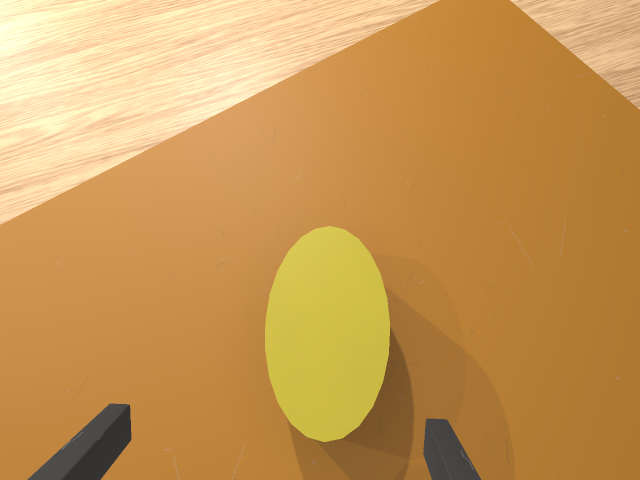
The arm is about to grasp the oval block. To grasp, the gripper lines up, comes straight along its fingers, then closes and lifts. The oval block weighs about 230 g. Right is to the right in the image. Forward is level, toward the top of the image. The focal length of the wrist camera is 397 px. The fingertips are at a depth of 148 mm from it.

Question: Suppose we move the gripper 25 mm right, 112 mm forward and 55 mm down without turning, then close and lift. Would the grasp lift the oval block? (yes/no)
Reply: no

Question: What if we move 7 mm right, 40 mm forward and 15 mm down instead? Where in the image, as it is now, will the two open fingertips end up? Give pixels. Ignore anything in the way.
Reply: (176, 321) and (423, 332)

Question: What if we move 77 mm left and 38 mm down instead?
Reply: (2, 417) and (236, 428)
